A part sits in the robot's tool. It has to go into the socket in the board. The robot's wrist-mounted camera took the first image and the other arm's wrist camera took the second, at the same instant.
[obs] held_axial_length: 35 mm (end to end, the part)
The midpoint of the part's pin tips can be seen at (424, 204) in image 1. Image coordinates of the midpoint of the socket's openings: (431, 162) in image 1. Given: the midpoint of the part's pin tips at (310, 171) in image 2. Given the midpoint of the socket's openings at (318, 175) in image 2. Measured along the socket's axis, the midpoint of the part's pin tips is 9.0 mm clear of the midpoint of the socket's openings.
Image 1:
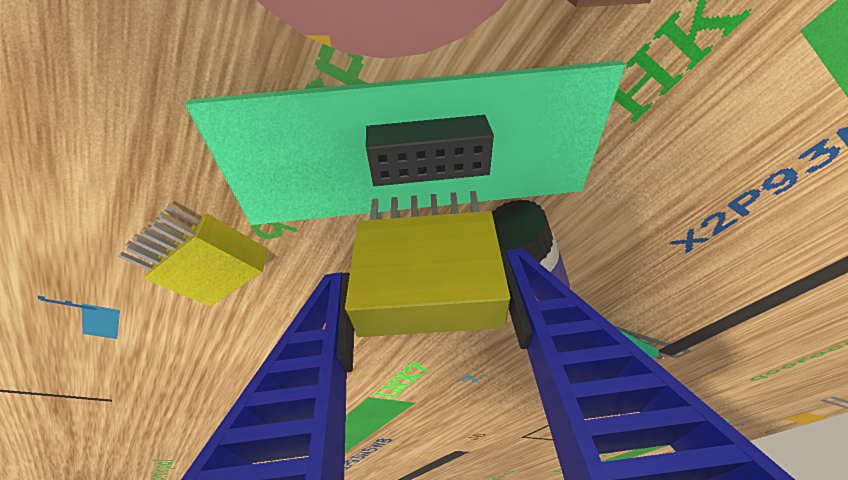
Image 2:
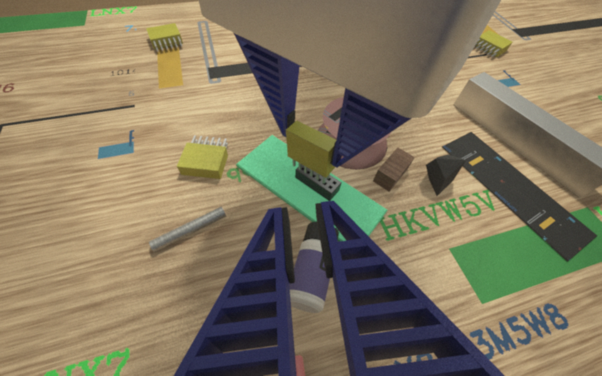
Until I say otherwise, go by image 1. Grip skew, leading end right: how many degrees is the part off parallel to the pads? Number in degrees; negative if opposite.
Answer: +4

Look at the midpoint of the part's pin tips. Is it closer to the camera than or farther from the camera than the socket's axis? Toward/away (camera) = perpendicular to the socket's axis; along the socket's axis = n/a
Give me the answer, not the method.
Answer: farther

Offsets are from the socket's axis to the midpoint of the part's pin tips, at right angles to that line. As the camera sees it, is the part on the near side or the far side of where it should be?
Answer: the far side

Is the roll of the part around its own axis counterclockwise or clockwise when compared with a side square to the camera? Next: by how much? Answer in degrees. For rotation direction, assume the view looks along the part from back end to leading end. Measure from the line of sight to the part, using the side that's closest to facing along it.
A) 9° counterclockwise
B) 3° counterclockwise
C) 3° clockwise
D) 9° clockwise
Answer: B

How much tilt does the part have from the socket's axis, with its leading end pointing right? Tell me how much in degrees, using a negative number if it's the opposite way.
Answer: +4

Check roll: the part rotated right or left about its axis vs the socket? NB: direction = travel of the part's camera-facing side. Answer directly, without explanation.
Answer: left

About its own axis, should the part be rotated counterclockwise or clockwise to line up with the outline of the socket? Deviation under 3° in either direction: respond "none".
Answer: none
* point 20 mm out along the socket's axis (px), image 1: (440, 213)
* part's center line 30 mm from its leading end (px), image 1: (428, 299)
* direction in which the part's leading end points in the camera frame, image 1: [-0.02, -0.73, 0.68]
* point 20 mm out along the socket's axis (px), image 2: (321, 158)
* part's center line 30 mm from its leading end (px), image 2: (311, 140)
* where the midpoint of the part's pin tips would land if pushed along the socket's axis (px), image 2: (309, 178)
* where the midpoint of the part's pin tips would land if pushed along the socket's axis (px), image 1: (421, 183)
